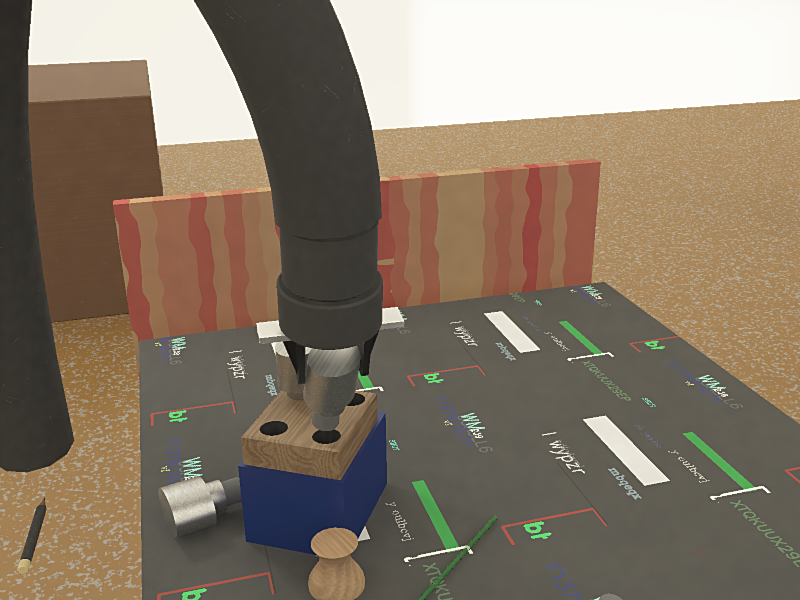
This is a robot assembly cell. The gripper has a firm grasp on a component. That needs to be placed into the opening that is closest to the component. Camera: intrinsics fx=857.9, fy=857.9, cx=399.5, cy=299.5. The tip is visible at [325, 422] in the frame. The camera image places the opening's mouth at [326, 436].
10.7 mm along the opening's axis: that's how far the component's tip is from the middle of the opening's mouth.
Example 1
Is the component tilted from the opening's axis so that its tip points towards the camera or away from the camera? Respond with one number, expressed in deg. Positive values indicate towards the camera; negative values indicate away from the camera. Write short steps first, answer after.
If it were straight, the component would be seen about 59° from end-on
It's seen about 49° from end-on
Its tail end leans 59 - 49 = 10° towards the camera, so its tip points away from the camera
So: -10
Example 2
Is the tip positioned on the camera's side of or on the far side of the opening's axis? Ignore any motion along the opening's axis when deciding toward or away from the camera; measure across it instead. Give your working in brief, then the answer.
Tip at [325, 422], opening at [326, 436]
Gap along the axis ≈ 10.7 mm
Pushed straight in, it lands at [325, 434]
Its miss has a component of 2.1 px away from the camera
Scale that way ≈ 0.68 px/mm
Offset = 2.1 / 0.68 = 3.1 mm
So: far side
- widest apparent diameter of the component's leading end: 26 px
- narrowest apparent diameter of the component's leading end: 17 px
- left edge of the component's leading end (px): [312, 421]
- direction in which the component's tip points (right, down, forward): [-0.16, 0.83, 0.53]
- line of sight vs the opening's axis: 58°
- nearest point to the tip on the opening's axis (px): [325, 424]
